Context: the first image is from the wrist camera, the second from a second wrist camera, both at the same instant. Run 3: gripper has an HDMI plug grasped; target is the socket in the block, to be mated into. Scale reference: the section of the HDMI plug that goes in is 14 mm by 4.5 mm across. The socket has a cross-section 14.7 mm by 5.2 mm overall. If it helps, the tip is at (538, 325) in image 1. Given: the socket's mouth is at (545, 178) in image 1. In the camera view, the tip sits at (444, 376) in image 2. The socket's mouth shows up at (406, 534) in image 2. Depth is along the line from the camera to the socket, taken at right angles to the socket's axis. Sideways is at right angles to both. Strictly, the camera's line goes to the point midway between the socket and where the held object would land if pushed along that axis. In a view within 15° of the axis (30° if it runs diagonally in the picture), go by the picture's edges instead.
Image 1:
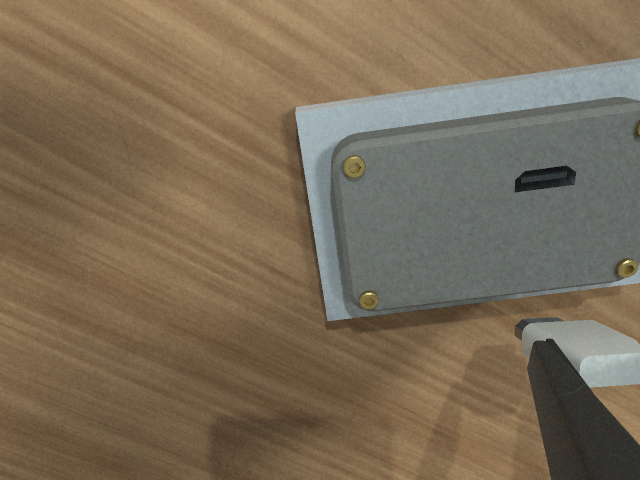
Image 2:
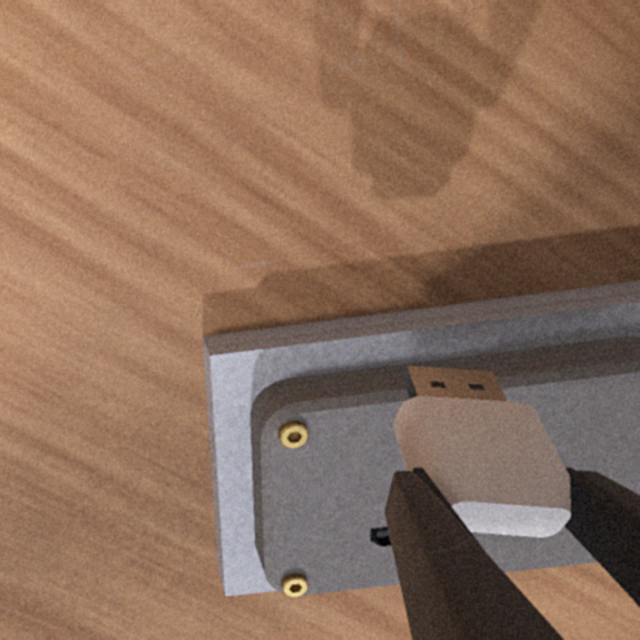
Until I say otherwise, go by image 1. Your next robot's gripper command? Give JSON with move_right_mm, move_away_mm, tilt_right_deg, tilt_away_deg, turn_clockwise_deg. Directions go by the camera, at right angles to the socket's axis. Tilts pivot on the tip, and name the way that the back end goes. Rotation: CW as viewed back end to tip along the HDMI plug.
{"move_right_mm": 26.2, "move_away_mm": -29.7, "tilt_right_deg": -16, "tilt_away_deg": 7, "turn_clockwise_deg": -8}
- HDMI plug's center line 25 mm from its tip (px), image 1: (604, 363)
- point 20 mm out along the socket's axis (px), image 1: (588, 208)
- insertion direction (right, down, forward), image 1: [-0.01, -0.42, 0.91]
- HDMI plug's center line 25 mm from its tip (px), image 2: (496, 499)
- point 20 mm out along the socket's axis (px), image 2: (456, 612)
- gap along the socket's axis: 0.6 cm
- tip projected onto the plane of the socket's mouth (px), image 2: (429, 361)
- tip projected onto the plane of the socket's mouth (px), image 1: (530, 314)
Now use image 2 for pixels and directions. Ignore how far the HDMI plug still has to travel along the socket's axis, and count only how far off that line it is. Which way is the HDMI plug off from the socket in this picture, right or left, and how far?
Right, 22 mm
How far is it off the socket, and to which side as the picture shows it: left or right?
22 mm to the right
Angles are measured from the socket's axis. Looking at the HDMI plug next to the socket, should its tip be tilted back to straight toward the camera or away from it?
Its tip should be tilted back away from the camera.
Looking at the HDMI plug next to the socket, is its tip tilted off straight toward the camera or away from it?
Its tip is tilted off toward the camera.
